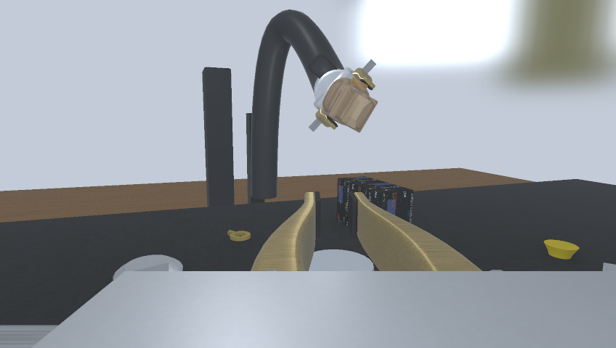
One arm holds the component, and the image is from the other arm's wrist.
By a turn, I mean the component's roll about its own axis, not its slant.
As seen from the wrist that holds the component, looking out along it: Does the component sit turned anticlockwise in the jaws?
No
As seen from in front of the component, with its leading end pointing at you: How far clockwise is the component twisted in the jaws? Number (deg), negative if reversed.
-14
